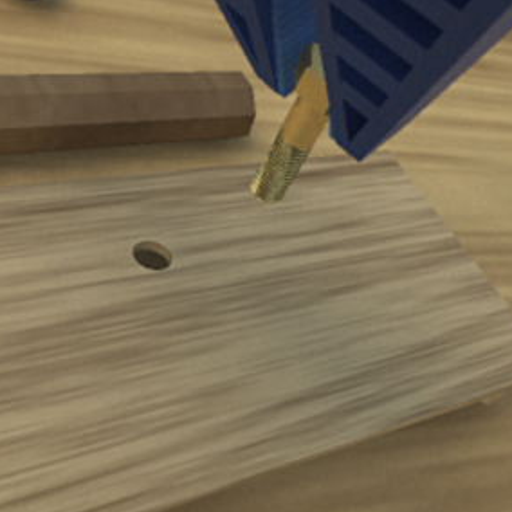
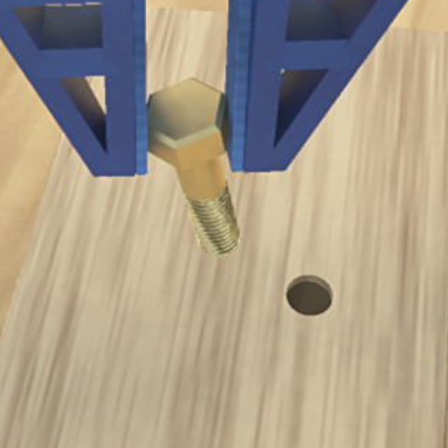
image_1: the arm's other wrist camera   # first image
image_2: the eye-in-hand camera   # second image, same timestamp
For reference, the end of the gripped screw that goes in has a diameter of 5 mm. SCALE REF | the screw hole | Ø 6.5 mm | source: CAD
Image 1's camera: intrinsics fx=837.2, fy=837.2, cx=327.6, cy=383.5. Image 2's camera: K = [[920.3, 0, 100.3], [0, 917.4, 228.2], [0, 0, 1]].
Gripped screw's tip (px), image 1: (266, 190)
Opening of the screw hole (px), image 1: (152, 255)
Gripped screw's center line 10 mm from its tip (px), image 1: (293, 142)
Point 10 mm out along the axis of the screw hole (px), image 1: (166, 210)
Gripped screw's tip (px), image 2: (219, 240)
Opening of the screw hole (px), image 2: (309, 295)
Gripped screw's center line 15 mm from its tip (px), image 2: (197, 163)
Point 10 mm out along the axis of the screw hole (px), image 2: (315, 260)
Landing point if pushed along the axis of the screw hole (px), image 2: (219, 326)
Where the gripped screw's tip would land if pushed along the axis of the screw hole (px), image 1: (220, 301)
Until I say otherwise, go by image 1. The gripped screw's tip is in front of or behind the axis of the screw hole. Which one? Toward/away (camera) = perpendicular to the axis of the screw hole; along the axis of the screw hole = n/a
In front
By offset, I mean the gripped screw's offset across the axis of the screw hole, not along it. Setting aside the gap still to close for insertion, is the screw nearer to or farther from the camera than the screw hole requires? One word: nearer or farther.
nearer
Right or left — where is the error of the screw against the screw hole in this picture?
Right
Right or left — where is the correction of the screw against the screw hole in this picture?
Left
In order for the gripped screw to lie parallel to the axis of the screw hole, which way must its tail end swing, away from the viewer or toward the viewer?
Away
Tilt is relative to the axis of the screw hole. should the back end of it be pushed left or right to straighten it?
left
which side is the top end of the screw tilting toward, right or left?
right
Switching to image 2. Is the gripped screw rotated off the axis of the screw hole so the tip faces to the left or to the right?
Right
